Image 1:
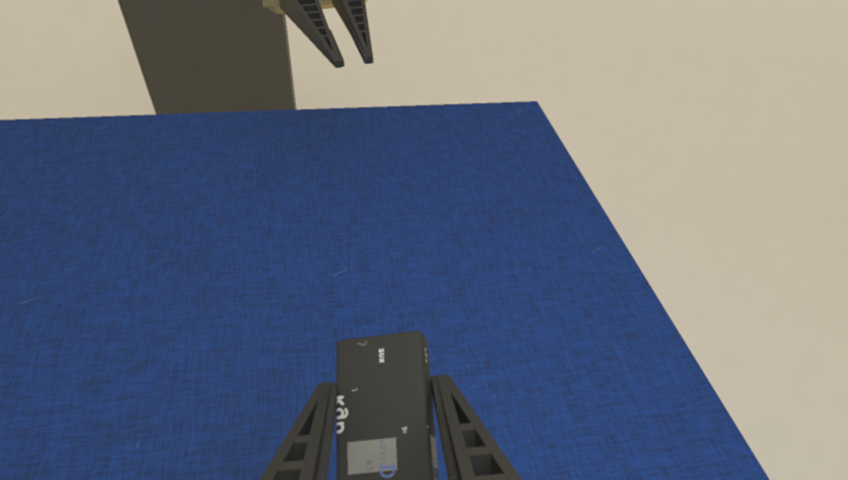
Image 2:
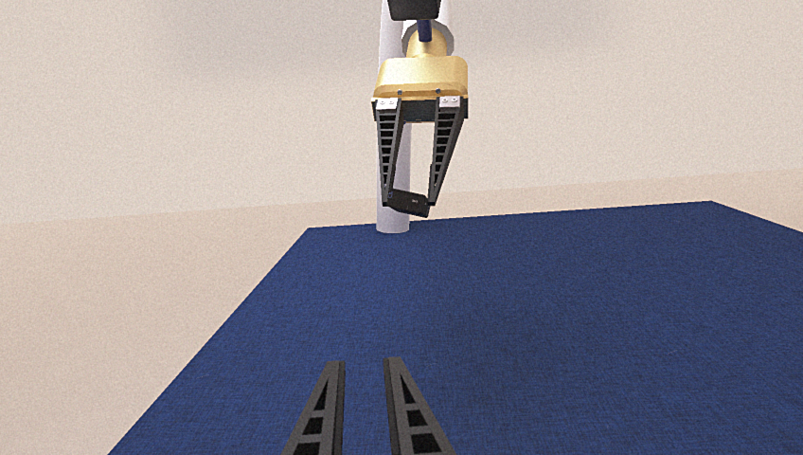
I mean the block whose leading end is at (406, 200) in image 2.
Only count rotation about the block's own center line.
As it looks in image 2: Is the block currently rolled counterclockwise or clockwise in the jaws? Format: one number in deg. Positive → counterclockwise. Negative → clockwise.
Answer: -12

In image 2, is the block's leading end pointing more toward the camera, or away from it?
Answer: toward

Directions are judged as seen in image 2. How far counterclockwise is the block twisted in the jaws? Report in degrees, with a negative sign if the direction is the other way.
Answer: -12
